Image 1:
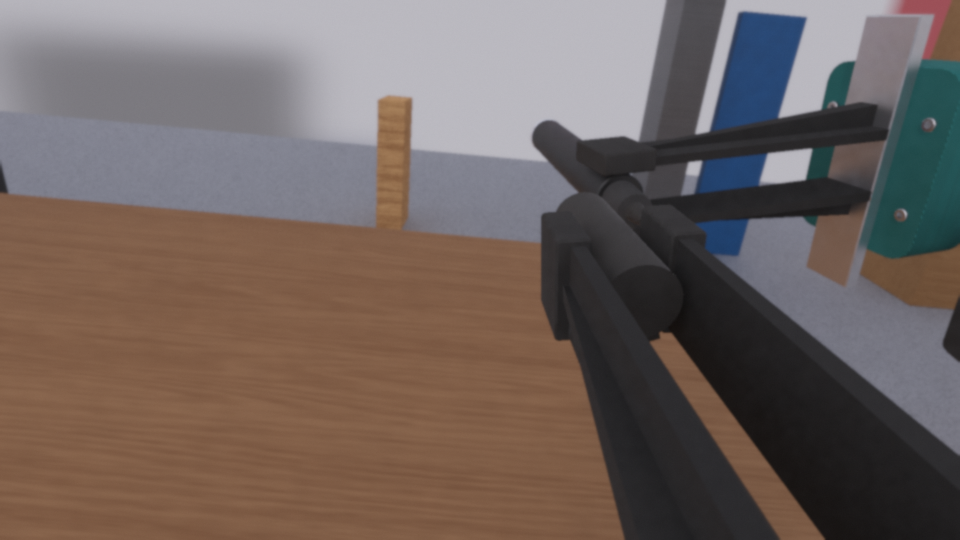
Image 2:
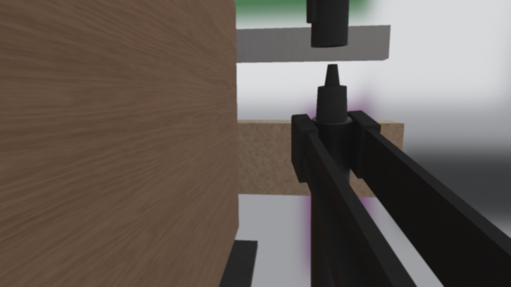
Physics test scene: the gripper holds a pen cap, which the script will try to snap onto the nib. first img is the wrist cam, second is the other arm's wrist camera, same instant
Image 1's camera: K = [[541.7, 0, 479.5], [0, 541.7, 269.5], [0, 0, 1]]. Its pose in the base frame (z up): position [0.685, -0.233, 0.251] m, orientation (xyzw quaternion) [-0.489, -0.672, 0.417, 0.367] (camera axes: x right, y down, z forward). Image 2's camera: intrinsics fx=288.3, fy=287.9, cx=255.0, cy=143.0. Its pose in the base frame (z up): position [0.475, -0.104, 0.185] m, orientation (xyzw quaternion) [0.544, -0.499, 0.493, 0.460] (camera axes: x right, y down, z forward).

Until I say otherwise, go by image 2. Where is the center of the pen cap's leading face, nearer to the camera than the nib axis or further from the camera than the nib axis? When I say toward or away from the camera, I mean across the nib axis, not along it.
Further
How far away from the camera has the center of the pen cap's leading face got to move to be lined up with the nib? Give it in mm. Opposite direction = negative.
-22.9
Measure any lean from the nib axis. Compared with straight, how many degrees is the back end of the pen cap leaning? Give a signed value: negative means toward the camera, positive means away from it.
+4°
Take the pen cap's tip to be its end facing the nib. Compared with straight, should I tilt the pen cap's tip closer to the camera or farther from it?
Farther from the camera.
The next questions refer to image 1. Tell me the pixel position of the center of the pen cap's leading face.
(582, 220)
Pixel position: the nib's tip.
(645, 221)
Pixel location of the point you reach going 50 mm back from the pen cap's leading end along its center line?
(639, 299)
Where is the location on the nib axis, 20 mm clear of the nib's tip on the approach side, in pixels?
(674, 246)
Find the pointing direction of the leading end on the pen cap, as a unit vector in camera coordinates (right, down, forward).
[-0.06, -0.41, 0.91]
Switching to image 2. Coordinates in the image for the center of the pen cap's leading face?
(329, 46)
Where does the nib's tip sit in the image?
(332, 63)
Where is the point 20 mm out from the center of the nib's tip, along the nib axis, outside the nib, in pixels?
(333, 10)
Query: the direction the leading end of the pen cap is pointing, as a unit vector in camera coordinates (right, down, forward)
[0.04, 0.97, 0.24]
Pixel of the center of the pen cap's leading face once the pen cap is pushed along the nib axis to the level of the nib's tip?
(328, 61)
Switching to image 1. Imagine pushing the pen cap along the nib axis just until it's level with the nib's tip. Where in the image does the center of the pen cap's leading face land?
(575, 212)
